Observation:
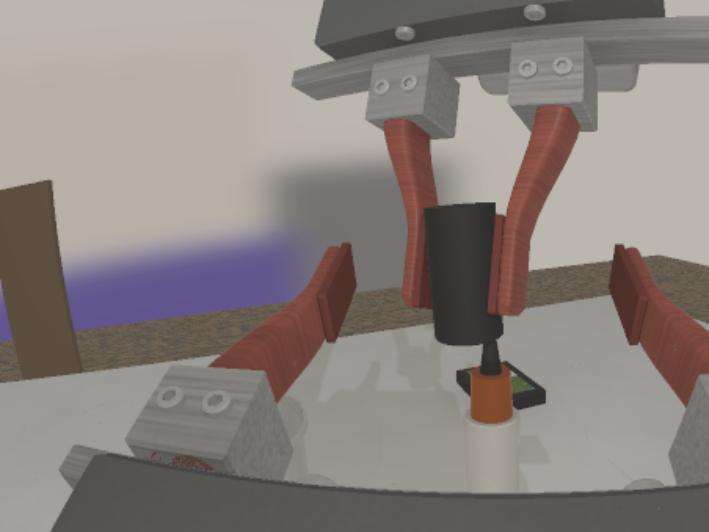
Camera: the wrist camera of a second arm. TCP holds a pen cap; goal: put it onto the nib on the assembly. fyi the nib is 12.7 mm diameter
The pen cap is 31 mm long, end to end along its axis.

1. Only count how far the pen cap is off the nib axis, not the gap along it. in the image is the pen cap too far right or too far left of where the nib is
too far left
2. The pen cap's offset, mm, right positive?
-5.3 mm
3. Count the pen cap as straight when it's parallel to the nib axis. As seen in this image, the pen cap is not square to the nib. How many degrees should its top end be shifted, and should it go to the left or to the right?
2 degrees, to the right
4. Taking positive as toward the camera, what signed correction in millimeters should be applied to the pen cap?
-19.0 mm
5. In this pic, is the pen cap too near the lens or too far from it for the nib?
Too near
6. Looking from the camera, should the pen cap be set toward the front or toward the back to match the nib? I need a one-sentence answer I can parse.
It should be set toward the back.
